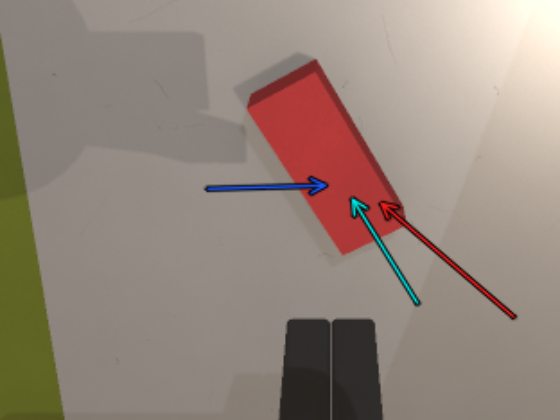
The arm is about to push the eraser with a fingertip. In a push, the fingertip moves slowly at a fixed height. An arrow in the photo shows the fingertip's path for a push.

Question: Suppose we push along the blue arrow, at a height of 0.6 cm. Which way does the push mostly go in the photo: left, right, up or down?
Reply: right

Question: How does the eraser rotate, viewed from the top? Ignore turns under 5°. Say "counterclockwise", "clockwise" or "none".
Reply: counterclockwise
